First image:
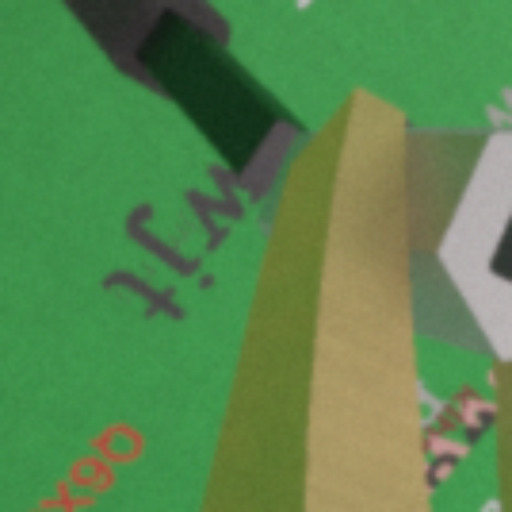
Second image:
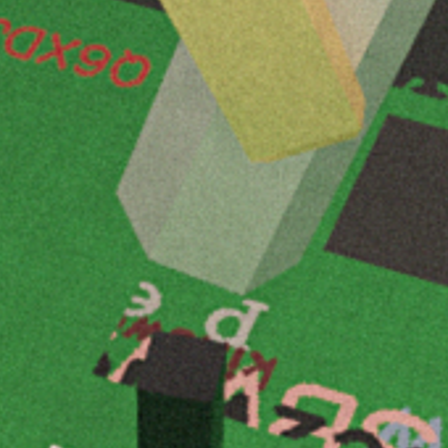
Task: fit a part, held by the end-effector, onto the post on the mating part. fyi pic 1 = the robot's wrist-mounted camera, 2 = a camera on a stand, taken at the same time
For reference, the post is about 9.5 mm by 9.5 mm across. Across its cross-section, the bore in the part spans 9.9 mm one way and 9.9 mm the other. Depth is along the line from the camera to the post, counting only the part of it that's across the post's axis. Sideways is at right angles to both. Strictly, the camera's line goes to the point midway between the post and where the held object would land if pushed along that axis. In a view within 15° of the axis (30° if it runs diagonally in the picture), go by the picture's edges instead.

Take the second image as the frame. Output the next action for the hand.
Swing the part's tail end 19° to the left and 10° toward the viewer, pivoting on its leading end. Turn it 2° clockwise, as seen from its tail end. Shift the part 3 mm to the left and 2 mm toward the viewer. Then slide it straight on.
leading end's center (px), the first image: x=345, y=212
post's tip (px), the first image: x=286, y=165
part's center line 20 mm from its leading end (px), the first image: x=415, y=222
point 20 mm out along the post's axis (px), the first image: x=346, y=230
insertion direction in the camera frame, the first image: [-0.47, -0.39, 0.79]
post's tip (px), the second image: x=181, y=365
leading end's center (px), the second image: x=206, y=229
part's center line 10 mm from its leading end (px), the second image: x=238, y=161
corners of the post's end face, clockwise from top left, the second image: x=152, y=329, x=228, y=343, x=211, y=402, x=134, y=388
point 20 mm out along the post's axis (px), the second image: x=183, y=256
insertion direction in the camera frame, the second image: [0.05, 0.64, 0.77]
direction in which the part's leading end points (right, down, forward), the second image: [-0.30, 0.72, 0.63]
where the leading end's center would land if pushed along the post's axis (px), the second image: x=203, y=350
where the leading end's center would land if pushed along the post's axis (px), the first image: x=278, y=142
